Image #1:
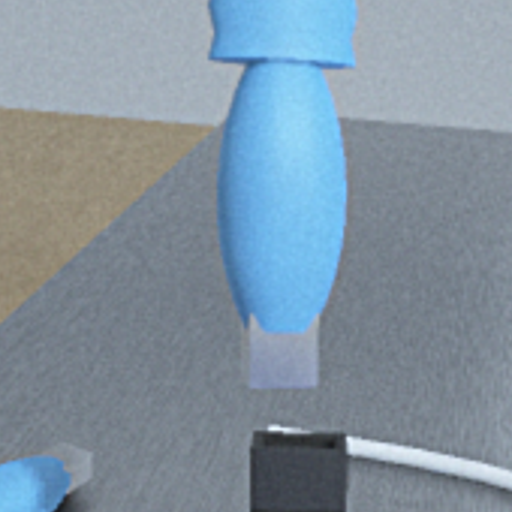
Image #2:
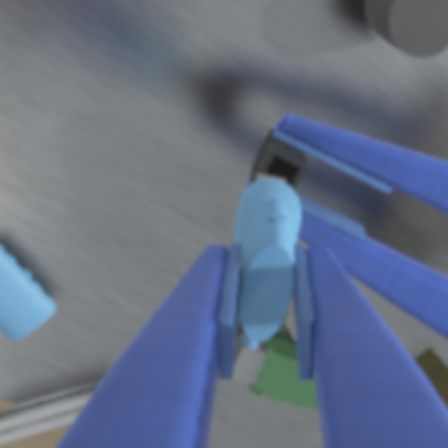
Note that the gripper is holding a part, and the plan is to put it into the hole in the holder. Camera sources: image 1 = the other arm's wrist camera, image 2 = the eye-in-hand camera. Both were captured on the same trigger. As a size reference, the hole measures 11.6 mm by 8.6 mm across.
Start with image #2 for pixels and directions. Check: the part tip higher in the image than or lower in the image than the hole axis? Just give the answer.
Lower
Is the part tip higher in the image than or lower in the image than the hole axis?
Lower
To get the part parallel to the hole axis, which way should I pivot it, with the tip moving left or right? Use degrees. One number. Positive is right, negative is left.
0.0
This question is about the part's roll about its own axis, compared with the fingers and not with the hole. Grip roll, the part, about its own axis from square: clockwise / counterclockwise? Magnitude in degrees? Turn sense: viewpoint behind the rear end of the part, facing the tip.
11.3° clockwise
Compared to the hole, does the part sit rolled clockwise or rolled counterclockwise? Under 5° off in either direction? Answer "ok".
Counterclockwise
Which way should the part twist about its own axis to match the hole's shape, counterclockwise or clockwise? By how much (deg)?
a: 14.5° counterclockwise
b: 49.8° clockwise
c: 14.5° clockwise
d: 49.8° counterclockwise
c
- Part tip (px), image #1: [278, 384]
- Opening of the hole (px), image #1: [299, 440]
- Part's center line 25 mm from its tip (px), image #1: [280, 231]
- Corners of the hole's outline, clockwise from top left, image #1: [266, 433], [333, 435], [334, 447], [264, 446]
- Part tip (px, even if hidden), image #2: [267, 193]
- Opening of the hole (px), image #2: [278, 178]
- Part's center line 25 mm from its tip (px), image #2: [267, 216]
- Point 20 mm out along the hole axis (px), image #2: [279, 194]
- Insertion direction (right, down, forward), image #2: [-0.01, -0.27, 0.96]
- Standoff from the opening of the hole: 9.2 mm
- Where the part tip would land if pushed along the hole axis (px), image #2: [267, 186]
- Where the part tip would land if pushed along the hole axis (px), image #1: [277, 437]
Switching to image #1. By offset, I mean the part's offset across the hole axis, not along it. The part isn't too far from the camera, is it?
Yes, it is.
